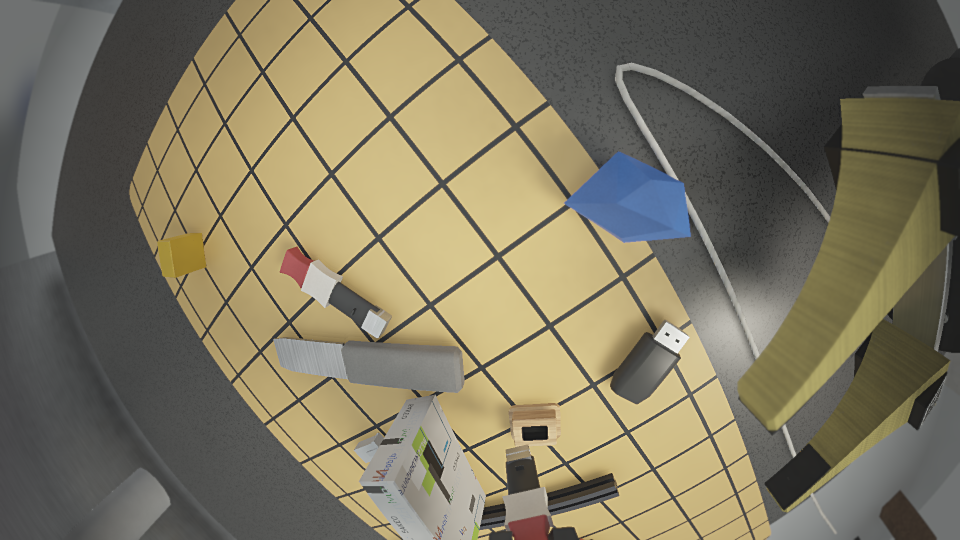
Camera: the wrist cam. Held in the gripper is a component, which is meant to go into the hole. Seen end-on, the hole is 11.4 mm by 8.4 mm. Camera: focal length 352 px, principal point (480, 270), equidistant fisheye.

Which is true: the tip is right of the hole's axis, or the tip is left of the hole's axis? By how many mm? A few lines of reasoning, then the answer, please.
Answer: Tip at (518, 452), hole at (534, 433)
Gap along the axis ≈ 11.6 mm
Pushed straight in, it lands at (520, 435)
Its miss has a component of 14.7 px left
Scale that way ≈ 2.2 px/mm
Offset = 14.7 / 2.2 = 6.7 mm
Answer: 6.7 mm left
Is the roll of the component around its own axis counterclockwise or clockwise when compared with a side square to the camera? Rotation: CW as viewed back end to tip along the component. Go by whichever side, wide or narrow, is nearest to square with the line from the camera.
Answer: Counterclockwise
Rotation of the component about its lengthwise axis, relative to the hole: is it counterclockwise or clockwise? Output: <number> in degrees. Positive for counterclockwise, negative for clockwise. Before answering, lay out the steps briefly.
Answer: Across its tip, its midline runs from (507, 454) to (529, 449)
Matched to the hole, that would run from (507, 453) to (529, 451)
So it's rolled about 8° counterclockwise
Answer: +8
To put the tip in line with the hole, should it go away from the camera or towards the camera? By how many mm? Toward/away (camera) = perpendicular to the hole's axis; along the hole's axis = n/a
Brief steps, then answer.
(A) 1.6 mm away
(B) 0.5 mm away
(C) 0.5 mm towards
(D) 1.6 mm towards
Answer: Tip at (518, 452), hole at (534, 433)
Gap along the axis ≈ 11.6 mm
Pushed straight in, it lands at (520, 435)
Its miss has a component of 2.6 px away from the camera
Scale that way ≈ 1.61 px/mm
Offset = 2.6 / 1.61 = 1.6 mm
Answer: D
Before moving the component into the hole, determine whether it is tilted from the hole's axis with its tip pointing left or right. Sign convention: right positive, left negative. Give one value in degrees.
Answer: -8
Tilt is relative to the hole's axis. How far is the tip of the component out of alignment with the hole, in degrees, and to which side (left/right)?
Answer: 8 degrees, left
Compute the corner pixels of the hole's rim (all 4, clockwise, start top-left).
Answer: (521, 427), (547, 425), (547, 439), (523, 440)
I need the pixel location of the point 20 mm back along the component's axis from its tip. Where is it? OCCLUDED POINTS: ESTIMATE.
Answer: (523, 482)
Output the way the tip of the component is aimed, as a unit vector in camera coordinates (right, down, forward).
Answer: [0.01, -0.14, 0.99]
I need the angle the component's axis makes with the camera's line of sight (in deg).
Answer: 38
